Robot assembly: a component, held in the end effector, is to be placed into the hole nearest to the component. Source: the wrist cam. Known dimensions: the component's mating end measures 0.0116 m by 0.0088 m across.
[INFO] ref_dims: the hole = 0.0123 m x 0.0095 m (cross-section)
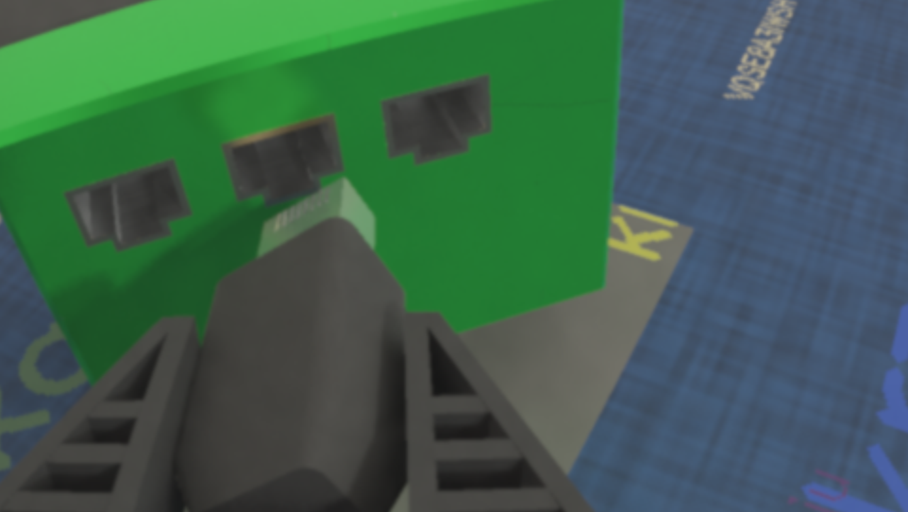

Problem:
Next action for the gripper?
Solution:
Swing the component's rear end 14 degrees right and 13 degrees to the far side, pivoting on its tip. Roll it 24 degrees clockwise, as seen from its rear end. Shift the component 1.5 mm left and 4.2 mm to the near side. Then guide it straight in.
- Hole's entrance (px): [284, 157]
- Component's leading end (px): [319, 218]
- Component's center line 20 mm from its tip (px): [307, 318]
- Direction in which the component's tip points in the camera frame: [-0.04, -0.61, 0.79]
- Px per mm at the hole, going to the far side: 6.5
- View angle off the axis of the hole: 36 degrees
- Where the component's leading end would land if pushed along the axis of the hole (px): [304, 178]
